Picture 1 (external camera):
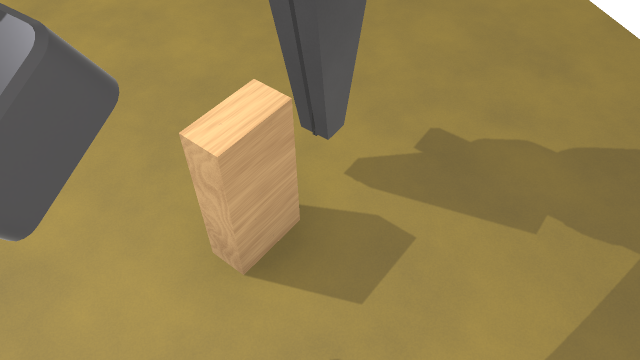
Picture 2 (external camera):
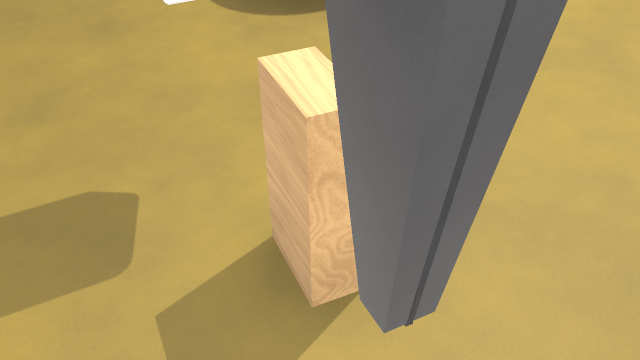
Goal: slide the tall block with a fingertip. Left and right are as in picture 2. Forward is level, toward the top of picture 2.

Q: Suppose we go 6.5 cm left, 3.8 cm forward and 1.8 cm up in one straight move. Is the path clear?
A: No.
